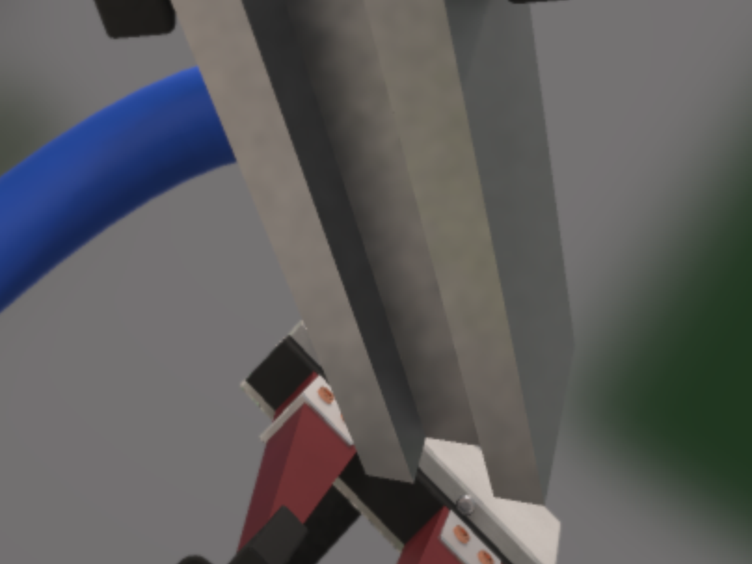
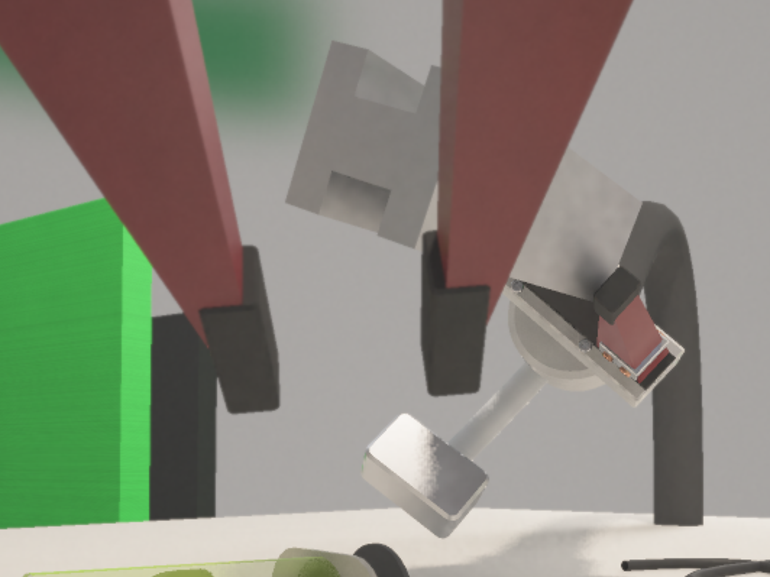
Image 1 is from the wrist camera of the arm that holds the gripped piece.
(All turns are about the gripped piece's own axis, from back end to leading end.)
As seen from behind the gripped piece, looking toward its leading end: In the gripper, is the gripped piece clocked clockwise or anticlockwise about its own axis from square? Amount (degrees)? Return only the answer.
Clockwise, 20.7°
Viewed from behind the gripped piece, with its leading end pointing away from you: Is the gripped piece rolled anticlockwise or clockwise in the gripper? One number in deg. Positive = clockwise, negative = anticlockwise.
20.7
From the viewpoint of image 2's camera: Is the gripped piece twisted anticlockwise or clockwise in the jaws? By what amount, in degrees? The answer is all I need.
Anticlockwise, 20.7°
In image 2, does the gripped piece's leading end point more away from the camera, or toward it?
Toward
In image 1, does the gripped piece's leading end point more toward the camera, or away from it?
Away
